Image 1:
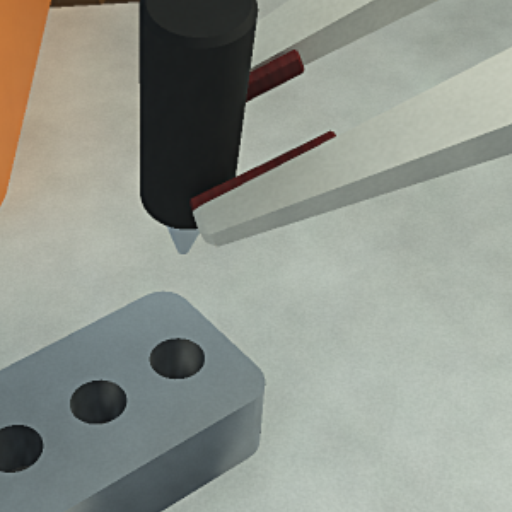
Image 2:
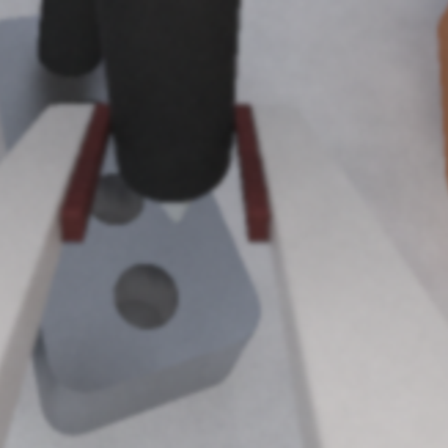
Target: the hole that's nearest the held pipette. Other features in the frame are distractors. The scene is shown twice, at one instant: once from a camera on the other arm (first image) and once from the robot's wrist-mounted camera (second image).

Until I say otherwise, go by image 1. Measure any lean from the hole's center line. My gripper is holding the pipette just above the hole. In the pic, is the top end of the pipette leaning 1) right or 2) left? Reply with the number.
1

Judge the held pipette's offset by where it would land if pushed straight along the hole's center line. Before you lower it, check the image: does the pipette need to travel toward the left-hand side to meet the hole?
Yes

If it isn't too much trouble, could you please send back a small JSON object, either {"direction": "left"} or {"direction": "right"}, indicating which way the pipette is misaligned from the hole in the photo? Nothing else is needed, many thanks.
{"direction": "right"}

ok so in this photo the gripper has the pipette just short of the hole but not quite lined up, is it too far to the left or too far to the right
too far to the right

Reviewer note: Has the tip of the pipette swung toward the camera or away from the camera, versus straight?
The tip has swung 11.4° away from the camera.
